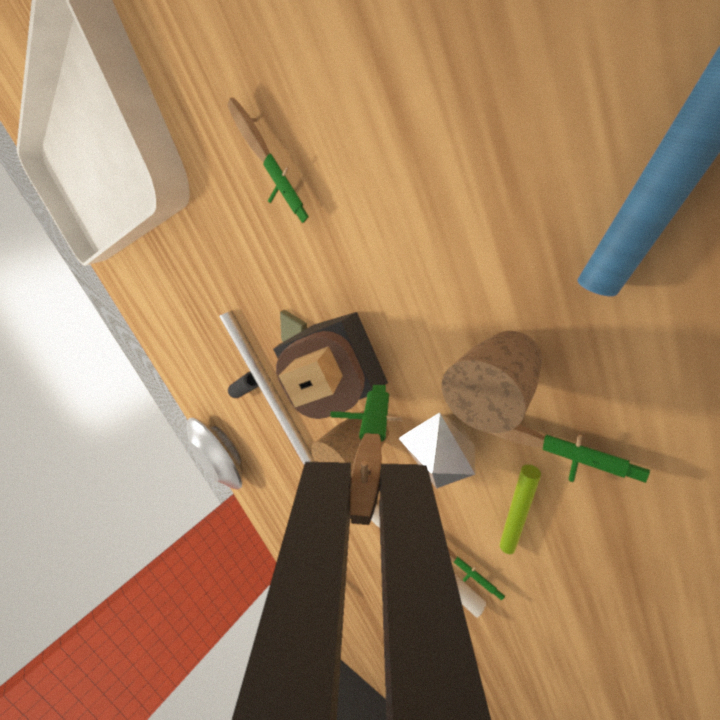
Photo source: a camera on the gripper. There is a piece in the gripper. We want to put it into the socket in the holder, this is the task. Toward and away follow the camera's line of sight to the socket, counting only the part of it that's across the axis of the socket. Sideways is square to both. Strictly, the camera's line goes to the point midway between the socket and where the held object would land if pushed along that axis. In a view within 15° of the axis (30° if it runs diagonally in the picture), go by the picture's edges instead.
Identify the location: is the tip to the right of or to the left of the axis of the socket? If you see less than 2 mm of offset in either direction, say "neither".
Right

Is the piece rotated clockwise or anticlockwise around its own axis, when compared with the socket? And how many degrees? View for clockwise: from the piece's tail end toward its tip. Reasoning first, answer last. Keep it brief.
Across its tip, its midline runs from x=373, y=386 to x=385, y=387
Matched to the socket, that would run from x=373, y=388 to x=385, y=384
So it's rolled about 23° clockwise
Final answer: 23° clockwise

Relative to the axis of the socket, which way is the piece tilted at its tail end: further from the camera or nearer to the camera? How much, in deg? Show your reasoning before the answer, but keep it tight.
Tip at x=379, y=386
50 mm back along its center line: x=360, y=514
If it were straight, that would be at x=352, y=499
The difference has a component of 10.1 px further from the camera
At about 4.3 px/mm, that's 10.1 / 4.3 = 2.3 mm
Its tail end leans asin(2.3 / 50) = 3° that way, so its tip points nearer to the camera
Final answer: 3° further

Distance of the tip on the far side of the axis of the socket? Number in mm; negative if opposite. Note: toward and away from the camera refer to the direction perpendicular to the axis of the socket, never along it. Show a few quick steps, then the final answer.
Tip at x=379, y=386, socket at x=305, y=384
Gap along the axis ≈ 10.8 mm
Pushed straight in, it lands at x=382, y=374
Its miss has a component of 44.3 px nearer to the camera
Scale that way ≈ 2.54 px/mm
Offset = 44.3 / 2.54 = 17.4 mm
Final answer: -17.4

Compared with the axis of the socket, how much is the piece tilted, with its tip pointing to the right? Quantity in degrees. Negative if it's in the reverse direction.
-3

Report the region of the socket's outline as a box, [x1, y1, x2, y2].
[299, 380, 312, 389]

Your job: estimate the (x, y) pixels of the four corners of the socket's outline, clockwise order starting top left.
x=299, y=384, x=309, y=380, x=312, y=385, x=301, y=389

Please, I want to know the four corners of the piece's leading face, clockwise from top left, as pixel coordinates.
x=373, y=384, x=385, y=385, x=385, y=389, x=373, y=388

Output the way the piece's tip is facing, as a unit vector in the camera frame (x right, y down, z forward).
[0.13, -0.40, 0.91]

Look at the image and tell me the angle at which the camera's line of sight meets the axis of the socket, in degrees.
30
